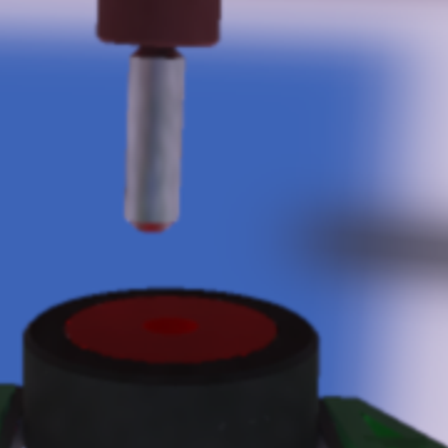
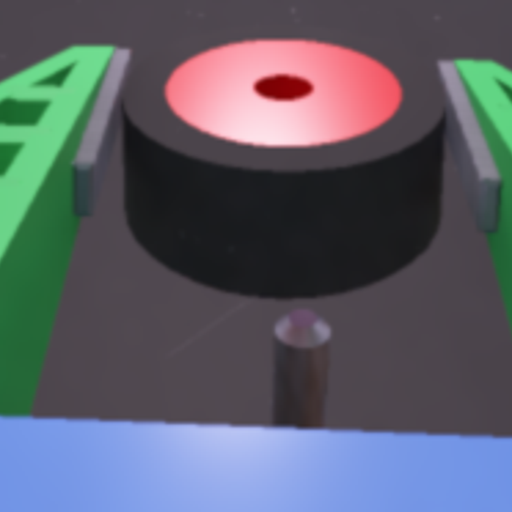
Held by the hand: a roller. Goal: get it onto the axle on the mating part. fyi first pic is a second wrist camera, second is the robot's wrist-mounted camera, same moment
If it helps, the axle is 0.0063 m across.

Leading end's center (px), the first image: (170, 325)
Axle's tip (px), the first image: (150, 229)
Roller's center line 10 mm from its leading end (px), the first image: (170, 403)
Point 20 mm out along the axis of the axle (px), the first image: (144, 390)
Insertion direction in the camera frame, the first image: [0.04, -0.98, -0.19]
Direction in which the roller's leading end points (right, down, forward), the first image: [0.00, -0.99, -0.16]
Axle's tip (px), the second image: (303, 318)
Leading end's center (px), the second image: (282, 204)
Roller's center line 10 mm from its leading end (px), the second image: (283, 124)
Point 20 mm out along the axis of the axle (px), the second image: (310, 157)
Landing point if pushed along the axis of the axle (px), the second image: (278, 302)
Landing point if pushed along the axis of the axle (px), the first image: (174, 225)

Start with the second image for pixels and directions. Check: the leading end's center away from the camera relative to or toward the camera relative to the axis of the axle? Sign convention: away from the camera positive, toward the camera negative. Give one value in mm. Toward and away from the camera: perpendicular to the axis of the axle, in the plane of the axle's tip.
3

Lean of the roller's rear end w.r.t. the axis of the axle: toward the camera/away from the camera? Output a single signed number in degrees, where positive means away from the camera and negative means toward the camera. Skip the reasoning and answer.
-1

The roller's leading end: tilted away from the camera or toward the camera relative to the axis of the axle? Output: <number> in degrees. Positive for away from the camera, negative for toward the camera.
1

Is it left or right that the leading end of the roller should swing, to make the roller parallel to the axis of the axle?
Left

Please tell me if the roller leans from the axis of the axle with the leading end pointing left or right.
Right

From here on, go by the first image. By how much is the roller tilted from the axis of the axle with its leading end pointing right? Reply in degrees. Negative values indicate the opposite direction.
-2

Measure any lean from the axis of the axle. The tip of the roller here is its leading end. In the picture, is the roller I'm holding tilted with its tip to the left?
Yes
